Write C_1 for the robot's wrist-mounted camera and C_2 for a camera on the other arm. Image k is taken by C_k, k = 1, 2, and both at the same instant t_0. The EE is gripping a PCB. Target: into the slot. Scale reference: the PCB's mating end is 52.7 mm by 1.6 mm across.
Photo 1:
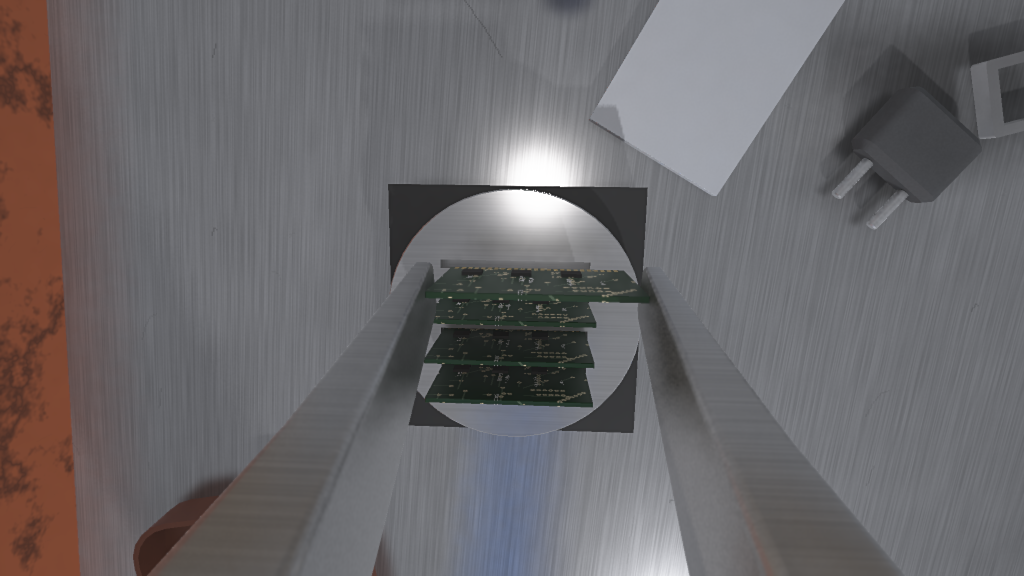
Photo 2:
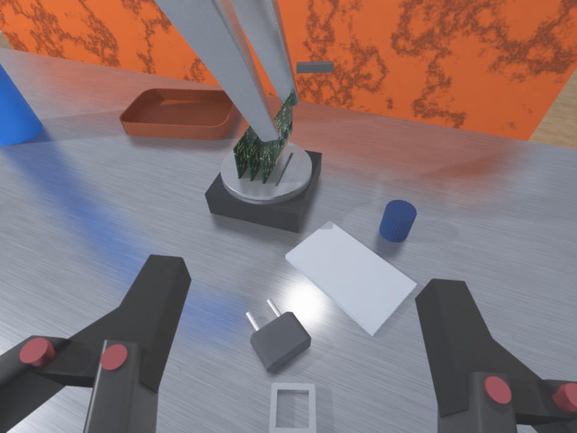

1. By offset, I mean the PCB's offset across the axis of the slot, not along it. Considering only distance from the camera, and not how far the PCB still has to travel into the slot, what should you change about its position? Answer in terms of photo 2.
Move it farther from the camera

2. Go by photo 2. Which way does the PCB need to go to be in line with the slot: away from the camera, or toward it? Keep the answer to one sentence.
It needs to go away from the camera.

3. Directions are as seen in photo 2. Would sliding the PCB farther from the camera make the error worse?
No
